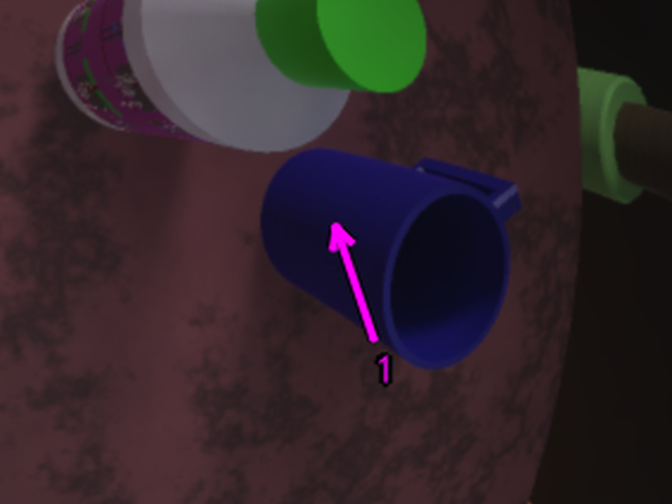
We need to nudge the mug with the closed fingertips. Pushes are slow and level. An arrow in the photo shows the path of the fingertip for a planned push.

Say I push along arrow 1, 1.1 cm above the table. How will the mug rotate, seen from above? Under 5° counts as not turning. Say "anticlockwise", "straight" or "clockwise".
clockwise
